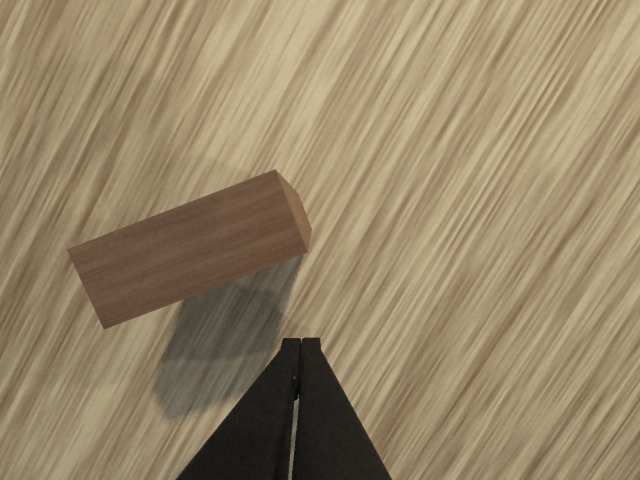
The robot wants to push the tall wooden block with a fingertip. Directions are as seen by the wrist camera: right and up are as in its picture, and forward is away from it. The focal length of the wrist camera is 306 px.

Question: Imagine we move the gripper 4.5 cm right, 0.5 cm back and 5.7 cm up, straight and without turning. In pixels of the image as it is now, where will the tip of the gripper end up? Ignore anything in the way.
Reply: [407, 215]

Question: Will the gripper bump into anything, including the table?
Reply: No.
